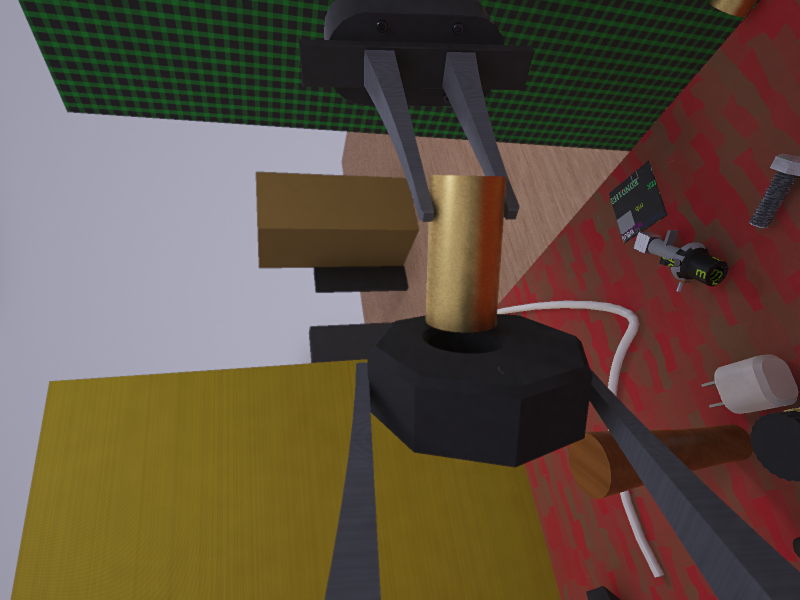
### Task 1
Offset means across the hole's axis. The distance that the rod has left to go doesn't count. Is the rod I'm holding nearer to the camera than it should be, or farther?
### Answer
It's farther than it should be.
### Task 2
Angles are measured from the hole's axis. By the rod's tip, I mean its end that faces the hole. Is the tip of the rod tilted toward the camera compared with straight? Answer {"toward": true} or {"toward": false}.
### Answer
{"toward": true}
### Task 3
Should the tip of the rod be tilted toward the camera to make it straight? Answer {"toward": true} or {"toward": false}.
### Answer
{"toward": false}
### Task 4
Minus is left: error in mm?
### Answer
-2 mm
